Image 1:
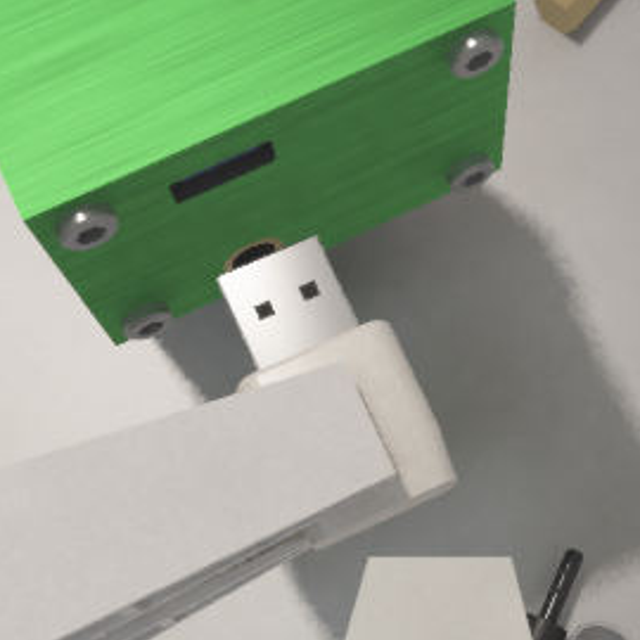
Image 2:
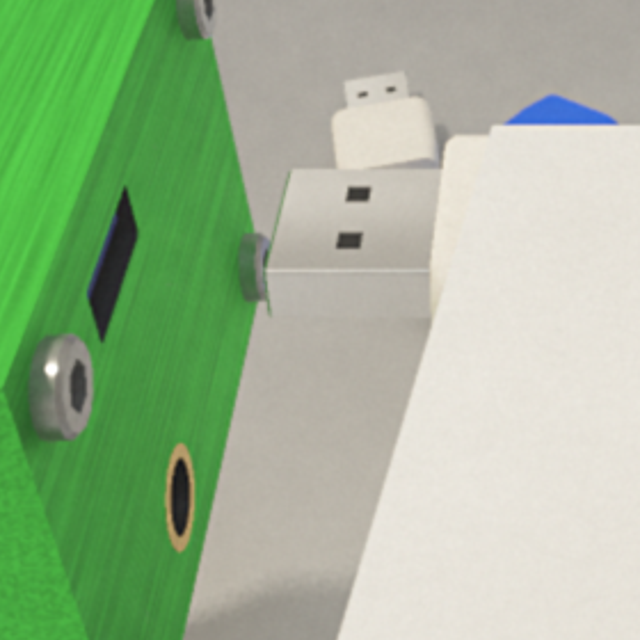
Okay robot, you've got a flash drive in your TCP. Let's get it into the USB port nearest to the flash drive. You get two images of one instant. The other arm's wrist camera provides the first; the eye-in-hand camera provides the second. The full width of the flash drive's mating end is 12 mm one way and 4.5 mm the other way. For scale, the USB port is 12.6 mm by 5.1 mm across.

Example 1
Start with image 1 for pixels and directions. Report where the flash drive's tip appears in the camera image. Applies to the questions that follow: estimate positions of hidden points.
[267, 261]
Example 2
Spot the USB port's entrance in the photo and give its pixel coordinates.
[223, 172]
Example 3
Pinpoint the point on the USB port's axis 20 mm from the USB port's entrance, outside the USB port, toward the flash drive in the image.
[297, 321]
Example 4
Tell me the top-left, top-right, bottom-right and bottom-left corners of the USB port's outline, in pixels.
[167, 185], [271, 139], [276, 159], [176, 204]
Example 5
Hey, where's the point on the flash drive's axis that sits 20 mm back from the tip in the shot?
[342, 422]
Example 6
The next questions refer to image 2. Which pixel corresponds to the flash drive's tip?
[279, 241]
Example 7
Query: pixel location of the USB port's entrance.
[114, 261]
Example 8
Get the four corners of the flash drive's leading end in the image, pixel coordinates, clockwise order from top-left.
[289, 167], [294, 213], [268, 320], [262, 271]
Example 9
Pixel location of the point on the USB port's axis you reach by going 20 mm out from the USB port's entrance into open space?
[381, 242]
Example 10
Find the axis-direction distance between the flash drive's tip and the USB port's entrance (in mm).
12.5
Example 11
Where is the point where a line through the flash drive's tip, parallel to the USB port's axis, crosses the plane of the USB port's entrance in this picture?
[111, 253]
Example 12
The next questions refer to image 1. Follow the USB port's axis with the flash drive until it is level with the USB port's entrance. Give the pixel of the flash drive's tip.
[221, 169]
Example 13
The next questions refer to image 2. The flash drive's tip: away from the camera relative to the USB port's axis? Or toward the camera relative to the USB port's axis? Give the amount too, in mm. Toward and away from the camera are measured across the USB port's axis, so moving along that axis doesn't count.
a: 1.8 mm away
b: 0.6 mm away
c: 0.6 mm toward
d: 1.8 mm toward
c
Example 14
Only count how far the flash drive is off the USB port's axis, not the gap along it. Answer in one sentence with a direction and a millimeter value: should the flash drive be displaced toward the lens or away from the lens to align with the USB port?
It should be displaced 0.6 mm away from the lens.
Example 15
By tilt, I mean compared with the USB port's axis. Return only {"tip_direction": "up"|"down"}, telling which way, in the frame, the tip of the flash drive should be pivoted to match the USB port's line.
{"tip_direction": "down"}
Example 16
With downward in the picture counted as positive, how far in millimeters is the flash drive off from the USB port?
-0.6 mm
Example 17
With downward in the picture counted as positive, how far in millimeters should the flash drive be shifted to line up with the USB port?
+0.6 mm
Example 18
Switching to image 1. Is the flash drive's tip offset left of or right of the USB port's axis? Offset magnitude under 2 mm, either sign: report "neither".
neither
